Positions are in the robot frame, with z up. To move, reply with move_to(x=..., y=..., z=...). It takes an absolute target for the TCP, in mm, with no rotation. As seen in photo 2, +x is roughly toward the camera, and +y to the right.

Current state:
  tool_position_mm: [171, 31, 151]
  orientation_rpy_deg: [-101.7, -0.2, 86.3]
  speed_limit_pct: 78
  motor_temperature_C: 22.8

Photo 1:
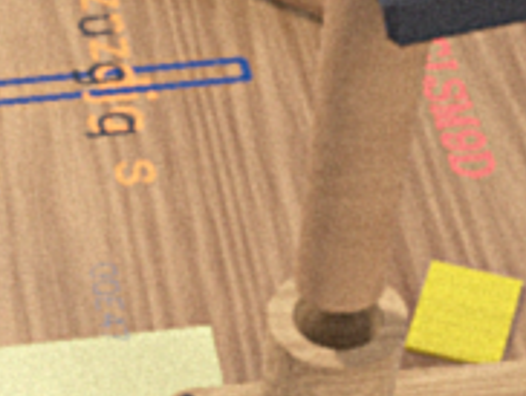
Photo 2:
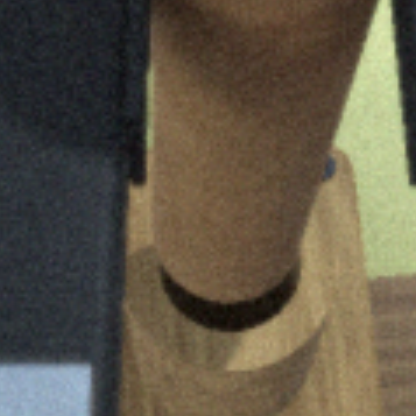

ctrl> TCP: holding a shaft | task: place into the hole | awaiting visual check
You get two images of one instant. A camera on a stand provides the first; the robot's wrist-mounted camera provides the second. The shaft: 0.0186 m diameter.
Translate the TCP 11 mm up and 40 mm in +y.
move_to(x=171, y=71, z=162)

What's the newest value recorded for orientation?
[-101.7, -0.2, 86.3]
